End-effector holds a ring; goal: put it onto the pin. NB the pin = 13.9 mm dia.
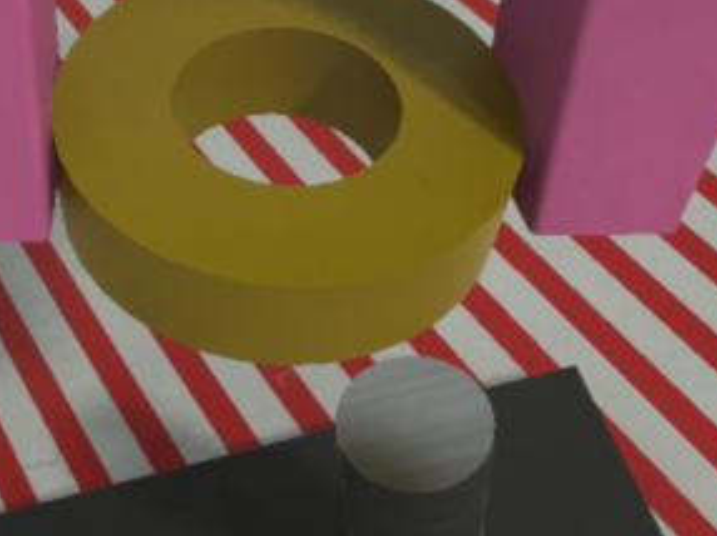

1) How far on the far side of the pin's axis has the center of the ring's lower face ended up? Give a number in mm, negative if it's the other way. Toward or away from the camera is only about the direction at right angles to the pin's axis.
2

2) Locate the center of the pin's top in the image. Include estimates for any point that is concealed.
x=413, y=421

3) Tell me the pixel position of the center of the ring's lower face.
x=276, y=187

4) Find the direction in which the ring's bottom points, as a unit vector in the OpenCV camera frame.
[-0.01, 0.63, 0.78]

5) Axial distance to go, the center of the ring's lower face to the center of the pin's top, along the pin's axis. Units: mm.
30 mm

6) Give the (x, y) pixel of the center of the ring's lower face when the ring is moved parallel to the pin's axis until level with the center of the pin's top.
x=310, y=404
